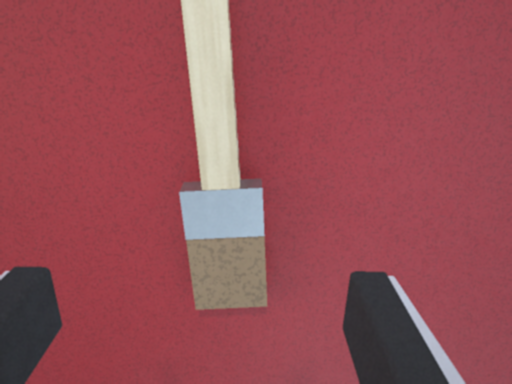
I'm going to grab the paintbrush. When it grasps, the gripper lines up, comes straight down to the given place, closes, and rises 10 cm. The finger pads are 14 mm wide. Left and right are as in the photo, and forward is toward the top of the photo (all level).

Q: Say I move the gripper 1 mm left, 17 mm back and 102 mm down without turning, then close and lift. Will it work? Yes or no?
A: Yes

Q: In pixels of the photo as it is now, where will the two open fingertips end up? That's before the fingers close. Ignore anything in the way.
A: (161, 193) and (293, 195)
